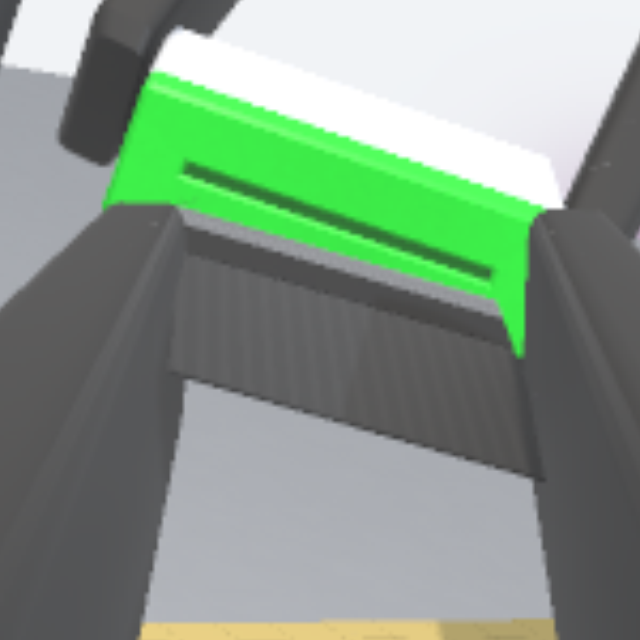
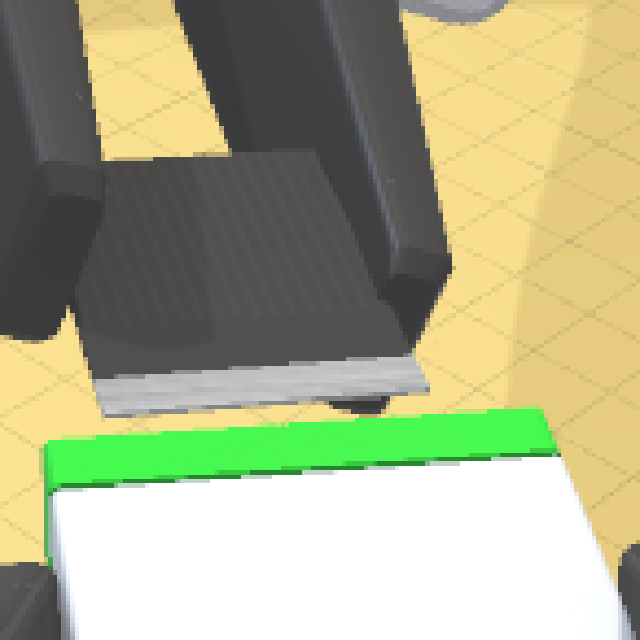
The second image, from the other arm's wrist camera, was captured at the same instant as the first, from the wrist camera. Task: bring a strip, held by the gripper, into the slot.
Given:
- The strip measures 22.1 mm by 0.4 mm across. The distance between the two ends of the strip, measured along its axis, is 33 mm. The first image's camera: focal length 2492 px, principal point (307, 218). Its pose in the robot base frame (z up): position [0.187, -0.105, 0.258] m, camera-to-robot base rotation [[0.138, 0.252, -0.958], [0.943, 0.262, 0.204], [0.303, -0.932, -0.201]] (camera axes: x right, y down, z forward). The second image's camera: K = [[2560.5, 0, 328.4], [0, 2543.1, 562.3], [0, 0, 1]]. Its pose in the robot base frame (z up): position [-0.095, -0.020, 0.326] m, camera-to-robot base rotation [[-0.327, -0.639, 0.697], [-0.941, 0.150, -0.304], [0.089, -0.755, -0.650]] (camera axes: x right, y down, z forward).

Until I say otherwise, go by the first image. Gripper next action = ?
Swing the strip's tail end 4° left, pivoting on its leading end. Then push it straight in.

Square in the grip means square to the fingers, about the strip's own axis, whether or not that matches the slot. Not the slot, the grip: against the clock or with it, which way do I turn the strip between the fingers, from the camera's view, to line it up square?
against

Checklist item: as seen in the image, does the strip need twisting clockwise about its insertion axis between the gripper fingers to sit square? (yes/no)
No
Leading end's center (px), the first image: (337, 256)
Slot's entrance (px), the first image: (337, 223)
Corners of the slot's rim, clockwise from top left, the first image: (187, 164), (491, 271), (486, 282), (183, 176)
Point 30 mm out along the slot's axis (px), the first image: (331, 349)
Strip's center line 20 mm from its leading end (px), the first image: (354, 353)
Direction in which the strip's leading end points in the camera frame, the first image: [-0.04, -0.27, 0.96]
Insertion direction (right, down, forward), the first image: [0.02, -0.24, 0.97]
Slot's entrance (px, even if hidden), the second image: (293, 482)
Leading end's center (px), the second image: (269, 403)
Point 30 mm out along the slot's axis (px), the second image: (224, 233)
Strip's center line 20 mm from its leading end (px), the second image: (206, 245)
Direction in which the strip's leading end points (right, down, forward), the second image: [0.24, 0.62, -0.75]
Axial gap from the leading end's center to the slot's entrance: 8.7 mm
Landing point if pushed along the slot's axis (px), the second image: (291, 482)
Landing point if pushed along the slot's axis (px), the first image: (339, 224)
